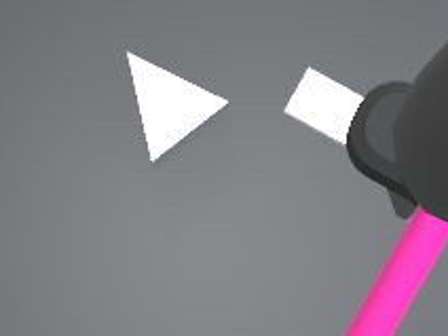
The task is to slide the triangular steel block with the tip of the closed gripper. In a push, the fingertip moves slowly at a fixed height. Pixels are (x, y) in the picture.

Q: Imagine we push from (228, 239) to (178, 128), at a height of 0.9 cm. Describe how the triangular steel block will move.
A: It slides along with almost no turn.
